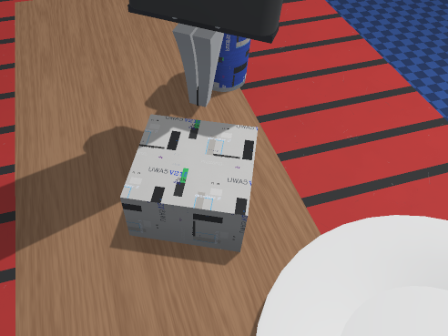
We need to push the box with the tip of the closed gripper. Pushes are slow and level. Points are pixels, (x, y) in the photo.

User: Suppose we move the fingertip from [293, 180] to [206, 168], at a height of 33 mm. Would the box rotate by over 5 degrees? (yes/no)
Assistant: yes
